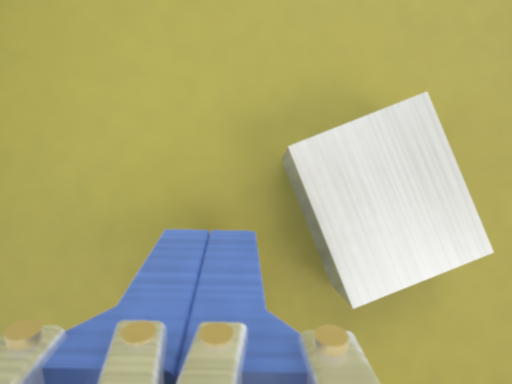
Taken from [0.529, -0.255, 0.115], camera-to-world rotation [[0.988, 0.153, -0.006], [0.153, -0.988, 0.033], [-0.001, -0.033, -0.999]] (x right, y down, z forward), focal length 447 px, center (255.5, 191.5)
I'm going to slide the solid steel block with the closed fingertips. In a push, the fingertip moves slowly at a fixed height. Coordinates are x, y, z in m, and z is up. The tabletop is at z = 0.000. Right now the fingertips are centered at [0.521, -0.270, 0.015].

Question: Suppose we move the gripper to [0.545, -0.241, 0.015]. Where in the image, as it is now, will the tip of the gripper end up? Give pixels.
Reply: [334, 157]

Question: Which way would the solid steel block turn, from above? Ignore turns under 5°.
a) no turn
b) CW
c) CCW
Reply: b
